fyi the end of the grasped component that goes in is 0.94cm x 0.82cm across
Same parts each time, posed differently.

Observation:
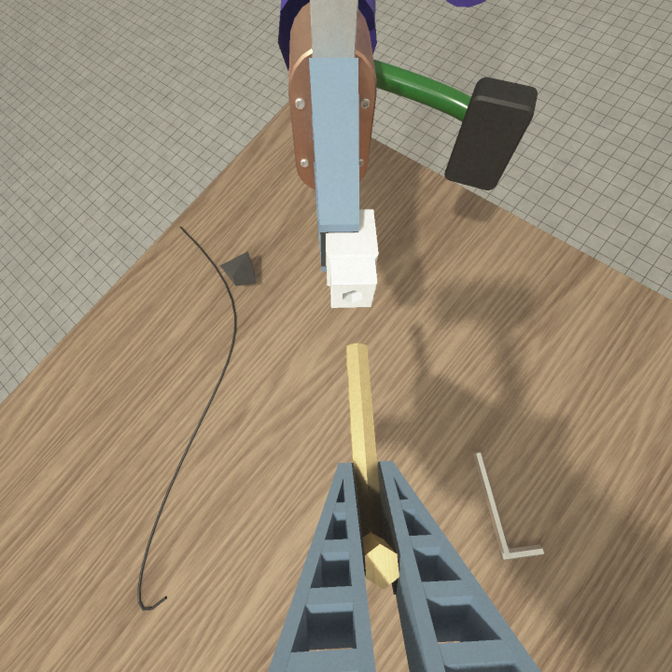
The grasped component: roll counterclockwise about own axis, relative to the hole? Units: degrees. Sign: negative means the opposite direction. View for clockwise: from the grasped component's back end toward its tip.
0
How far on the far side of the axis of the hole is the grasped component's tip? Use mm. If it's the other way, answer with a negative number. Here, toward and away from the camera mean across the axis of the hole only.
0
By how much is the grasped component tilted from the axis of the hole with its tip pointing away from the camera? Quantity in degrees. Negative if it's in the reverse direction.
0

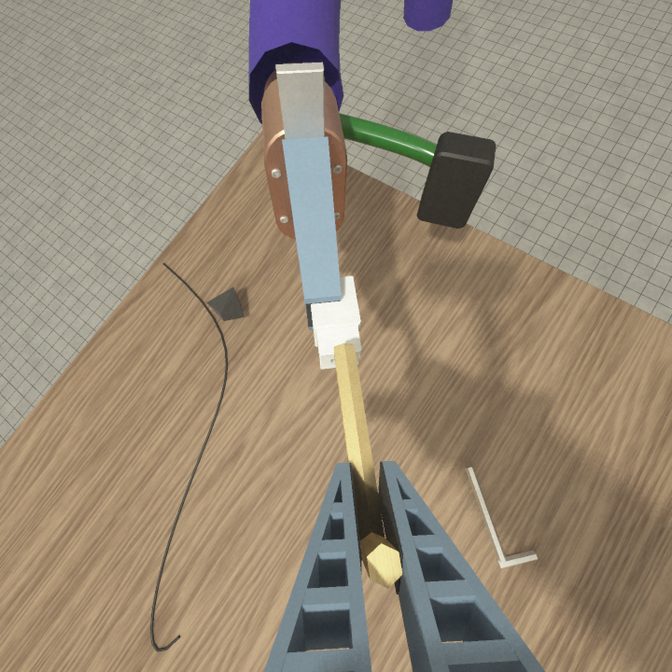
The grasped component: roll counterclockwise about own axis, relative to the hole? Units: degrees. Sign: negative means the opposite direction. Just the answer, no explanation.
0
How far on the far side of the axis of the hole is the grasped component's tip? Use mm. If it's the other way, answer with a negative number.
-21
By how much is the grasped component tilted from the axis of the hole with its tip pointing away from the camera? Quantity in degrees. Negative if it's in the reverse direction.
0

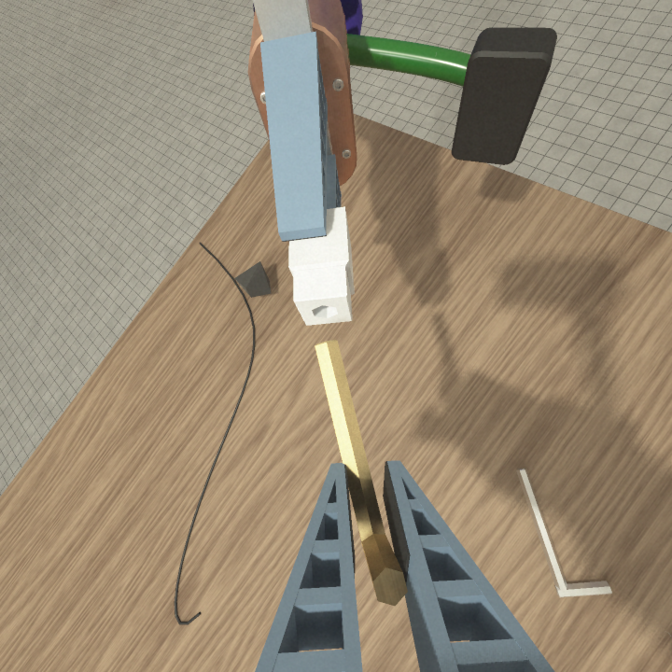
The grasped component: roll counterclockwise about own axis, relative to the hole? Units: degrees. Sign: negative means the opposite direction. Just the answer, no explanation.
-9
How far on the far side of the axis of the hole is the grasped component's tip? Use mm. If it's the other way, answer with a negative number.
2
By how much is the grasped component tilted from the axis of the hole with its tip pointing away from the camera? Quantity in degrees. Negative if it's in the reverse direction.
-16

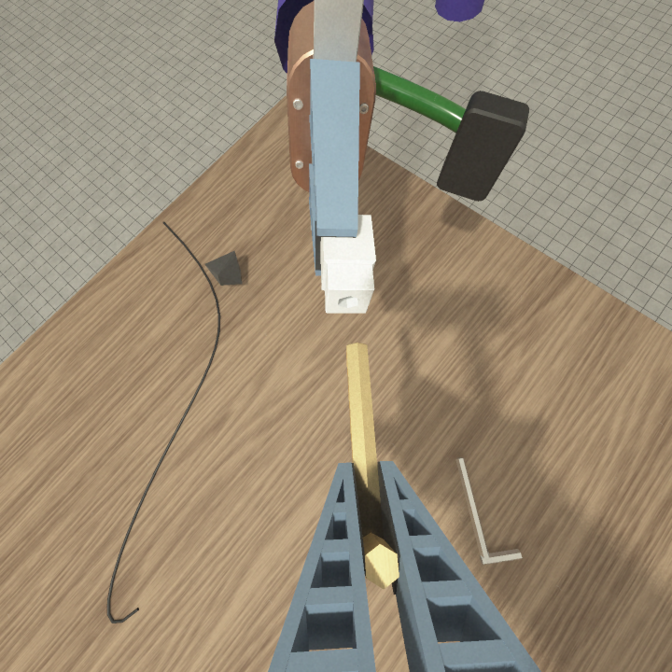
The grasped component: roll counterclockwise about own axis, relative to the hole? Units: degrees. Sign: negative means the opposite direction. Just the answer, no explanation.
4
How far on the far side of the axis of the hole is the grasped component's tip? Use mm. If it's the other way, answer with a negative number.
1
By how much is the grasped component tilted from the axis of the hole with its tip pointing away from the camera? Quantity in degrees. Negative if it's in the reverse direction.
0

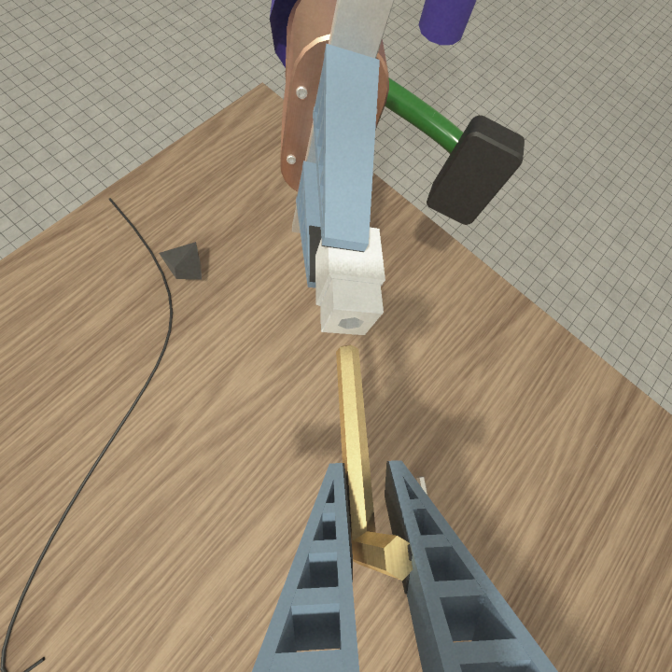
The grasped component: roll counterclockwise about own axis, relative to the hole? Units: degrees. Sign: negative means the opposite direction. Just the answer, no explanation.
-4
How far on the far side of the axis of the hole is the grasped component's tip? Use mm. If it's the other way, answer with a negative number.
13
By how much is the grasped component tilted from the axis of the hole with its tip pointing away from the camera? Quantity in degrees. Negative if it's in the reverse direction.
3

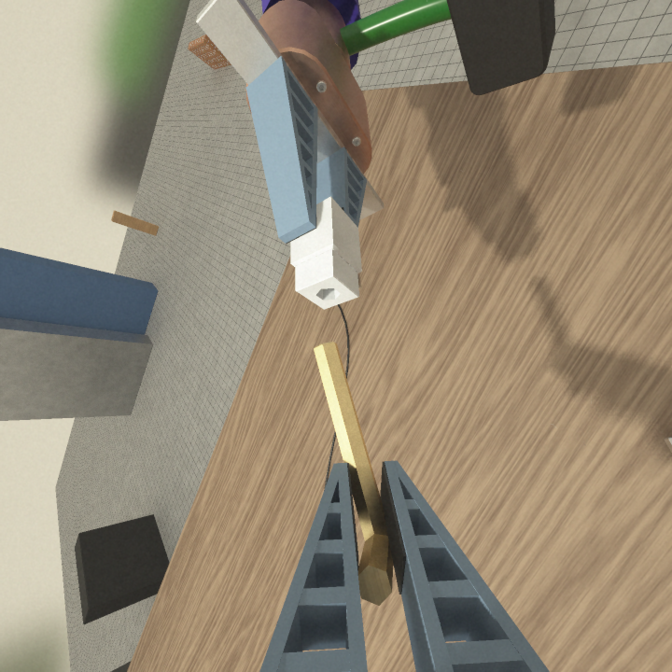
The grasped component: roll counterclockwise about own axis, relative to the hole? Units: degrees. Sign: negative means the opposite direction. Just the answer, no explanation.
-20
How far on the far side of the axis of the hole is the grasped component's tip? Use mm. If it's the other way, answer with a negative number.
-3
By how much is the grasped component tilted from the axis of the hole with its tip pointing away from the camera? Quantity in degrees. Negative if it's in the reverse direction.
-10
